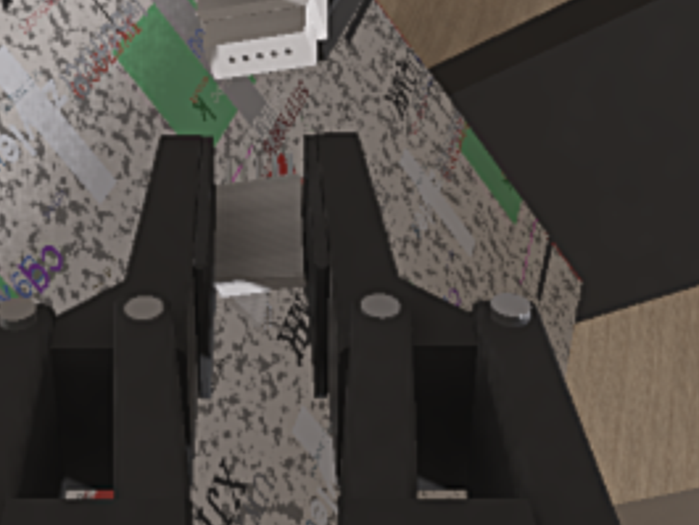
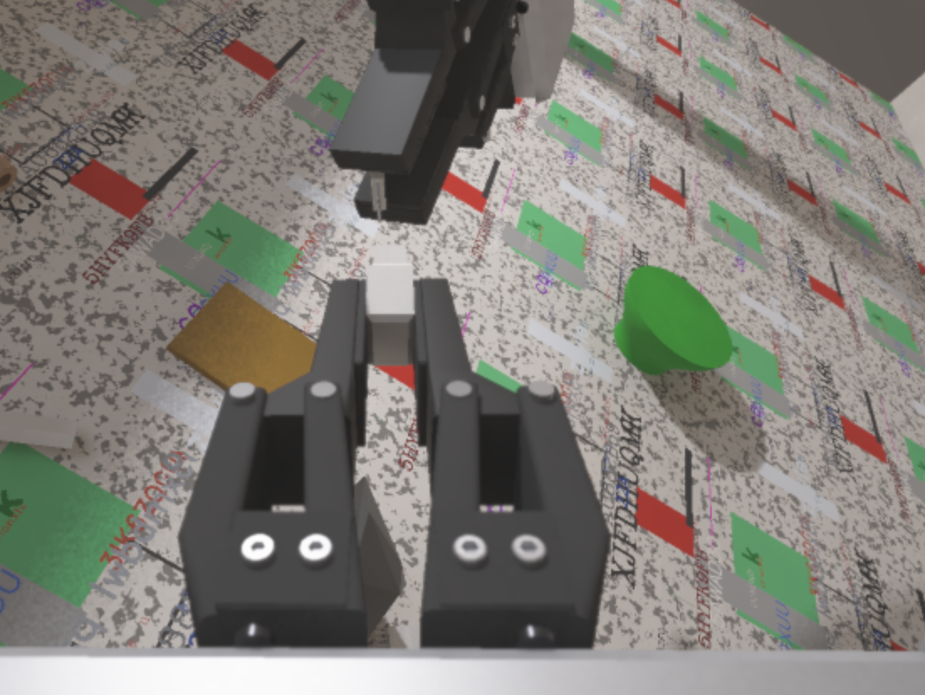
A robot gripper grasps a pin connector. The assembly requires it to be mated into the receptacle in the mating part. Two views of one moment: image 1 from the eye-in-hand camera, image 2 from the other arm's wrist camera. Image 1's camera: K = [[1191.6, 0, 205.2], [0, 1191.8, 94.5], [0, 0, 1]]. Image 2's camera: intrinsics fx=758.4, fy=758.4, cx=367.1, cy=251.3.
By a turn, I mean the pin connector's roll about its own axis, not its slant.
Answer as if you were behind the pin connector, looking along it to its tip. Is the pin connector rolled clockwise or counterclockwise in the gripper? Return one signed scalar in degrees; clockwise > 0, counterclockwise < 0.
-12
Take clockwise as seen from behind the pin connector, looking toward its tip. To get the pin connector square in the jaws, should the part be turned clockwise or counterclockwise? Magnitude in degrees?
clockwise, 12°
